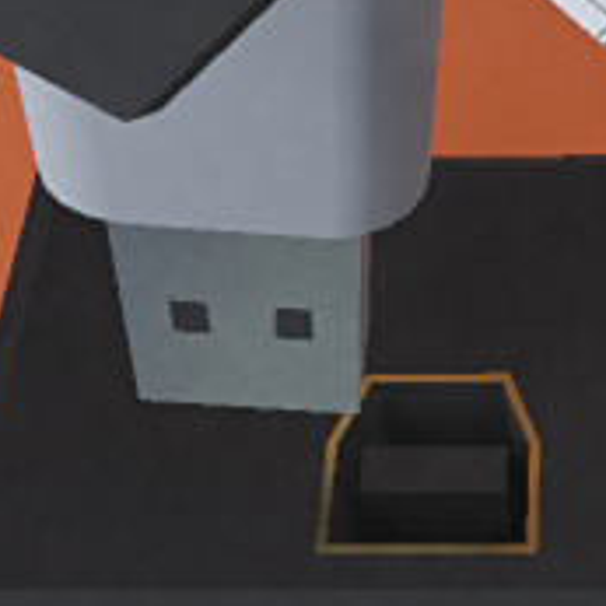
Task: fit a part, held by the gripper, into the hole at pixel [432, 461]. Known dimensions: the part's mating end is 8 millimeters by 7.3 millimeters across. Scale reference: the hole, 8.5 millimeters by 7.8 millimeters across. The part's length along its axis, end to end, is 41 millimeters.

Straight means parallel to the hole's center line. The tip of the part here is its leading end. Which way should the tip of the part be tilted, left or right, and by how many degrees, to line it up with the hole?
Right, 8.8 degrees
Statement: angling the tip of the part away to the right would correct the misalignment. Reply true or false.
true
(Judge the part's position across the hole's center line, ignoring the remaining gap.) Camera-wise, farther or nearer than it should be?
Farther
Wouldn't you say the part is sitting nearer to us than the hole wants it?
No
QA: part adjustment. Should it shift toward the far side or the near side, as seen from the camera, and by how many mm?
Near side, 2 mm
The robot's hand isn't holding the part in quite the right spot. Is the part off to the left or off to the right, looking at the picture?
It's off to the left.
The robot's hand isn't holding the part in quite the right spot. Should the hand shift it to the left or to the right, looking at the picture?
It should shift it to the right.
